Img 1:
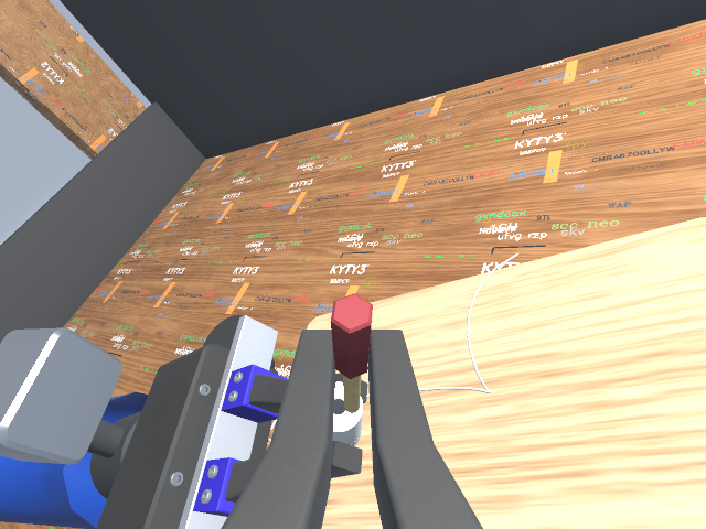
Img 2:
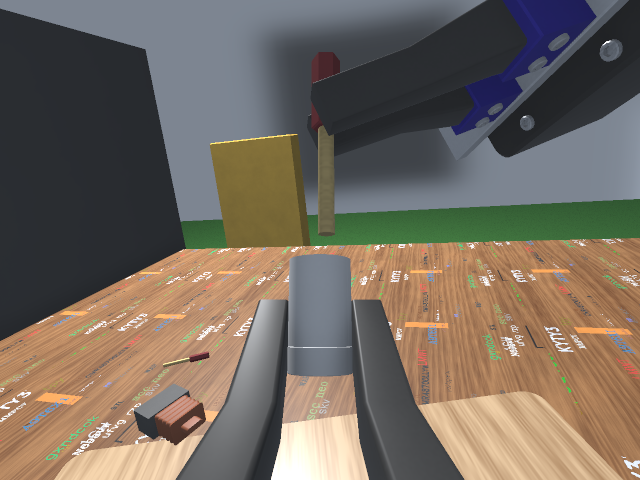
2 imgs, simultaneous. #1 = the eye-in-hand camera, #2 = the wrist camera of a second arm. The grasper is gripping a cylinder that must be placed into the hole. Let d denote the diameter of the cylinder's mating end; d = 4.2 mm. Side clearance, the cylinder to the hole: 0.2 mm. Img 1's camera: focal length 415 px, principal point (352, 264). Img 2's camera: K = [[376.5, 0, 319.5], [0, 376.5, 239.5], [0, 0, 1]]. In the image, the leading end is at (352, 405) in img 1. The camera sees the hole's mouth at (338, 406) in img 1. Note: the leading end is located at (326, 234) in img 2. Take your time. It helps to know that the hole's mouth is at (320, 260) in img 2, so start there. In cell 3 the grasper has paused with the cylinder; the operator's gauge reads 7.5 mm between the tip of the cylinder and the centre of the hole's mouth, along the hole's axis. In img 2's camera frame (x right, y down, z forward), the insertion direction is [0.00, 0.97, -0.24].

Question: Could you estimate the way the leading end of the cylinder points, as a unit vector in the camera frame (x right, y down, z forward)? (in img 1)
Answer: [0.00, 0.59, 0.81]
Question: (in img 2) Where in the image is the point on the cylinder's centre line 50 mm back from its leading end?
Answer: (325, 63)
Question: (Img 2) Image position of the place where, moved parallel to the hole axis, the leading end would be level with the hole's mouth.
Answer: (326, 263)
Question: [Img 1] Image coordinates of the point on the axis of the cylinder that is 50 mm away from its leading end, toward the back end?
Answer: (352, 315)
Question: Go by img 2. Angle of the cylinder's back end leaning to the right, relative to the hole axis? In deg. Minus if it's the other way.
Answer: 0
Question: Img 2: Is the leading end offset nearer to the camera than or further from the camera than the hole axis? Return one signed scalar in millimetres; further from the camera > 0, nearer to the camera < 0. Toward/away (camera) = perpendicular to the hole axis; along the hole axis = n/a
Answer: 4.2
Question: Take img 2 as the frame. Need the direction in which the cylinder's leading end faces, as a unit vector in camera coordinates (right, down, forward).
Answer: [0.00, 0.97, -0.24]
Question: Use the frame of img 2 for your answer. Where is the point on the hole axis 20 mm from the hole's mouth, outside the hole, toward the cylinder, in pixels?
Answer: (320, 181)
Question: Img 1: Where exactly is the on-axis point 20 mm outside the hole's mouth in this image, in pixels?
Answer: (336, 381)
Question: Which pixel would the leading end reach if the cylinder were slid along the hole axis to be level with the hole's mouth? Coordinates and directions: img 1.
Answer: (352, 413)
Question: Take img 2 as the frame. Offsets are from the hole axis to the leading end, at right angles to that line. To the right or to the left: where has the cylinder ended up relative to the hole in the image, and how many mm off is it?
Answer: To the right, 1.6 mm
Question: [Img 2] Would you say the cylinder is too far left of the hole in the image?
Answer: No
